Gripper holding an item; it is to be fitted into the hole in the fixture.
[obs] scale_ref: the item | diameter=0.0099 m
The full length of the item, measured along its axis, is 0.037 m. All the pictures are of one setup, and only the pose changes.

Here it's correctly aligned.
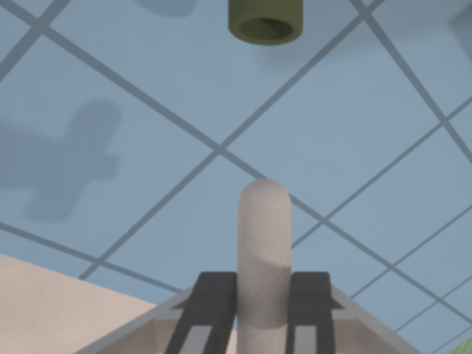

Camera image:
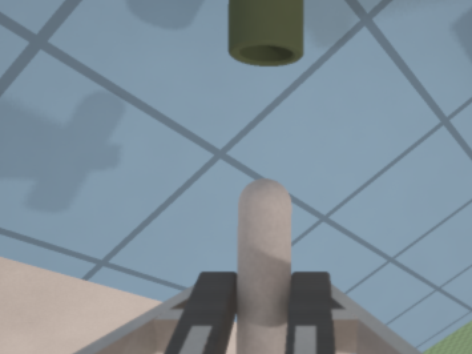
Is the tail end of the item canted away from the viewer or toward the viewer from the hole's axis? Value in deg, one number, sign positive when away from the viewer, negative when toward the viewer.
-2
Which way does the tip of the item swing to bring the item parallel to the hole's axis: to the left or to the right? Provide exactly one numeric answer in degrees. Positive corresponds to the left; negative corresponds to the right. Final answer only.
0
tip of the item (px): [265, 179]
